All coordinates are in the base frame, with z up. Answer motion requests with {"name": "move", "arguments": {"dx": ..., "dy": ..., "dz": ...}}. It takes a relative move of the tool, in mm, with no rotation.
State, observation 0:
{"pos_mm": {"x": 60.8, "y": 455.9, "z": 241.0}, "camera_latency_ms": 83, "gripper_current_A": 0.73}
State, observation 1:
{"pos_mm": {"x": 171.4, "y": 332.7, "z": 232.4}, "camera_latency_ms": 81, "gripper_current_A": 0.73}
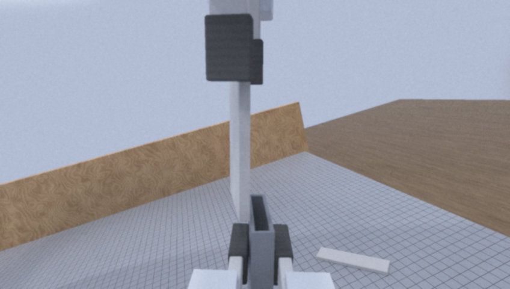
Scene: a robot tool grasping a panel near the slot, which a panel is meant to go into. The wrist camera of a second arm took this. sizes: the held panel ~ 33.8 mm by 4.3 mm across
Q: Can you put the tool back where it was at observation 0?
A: {"name": "move", "arguments": {"dx": -110.6, "dy": 123.2, "dz": 8.6}}

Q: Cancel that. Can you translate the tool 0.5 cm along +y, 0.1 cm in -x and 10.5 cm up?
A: {"name": "move", "arguments": {"dx": -1.0, "dy": 5.0, "dz": 105.0}}
